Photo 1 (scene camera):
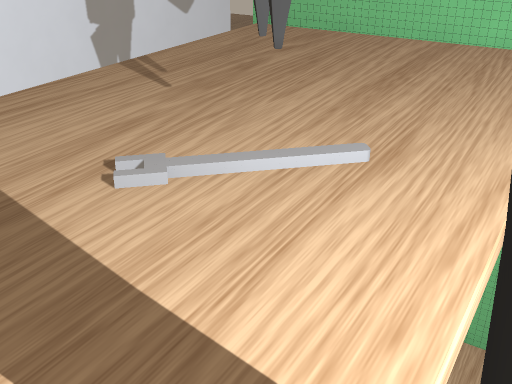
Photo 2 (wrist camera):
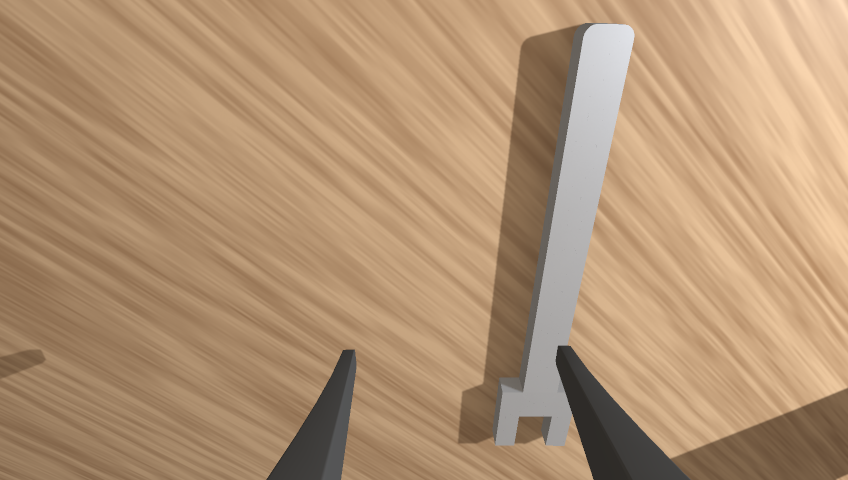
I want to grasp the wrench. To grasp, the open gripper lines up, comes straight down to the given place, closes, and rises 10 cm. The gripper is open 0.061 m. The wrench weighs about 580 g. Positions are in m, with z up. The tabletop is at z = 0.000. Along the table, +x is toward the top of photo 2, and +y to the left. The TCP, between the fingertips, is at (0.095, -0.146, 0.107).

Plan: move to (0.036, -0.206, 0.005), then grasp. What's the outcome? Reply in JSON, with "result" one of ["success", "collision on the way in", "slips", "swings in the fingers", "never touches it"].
{"result": "success"}
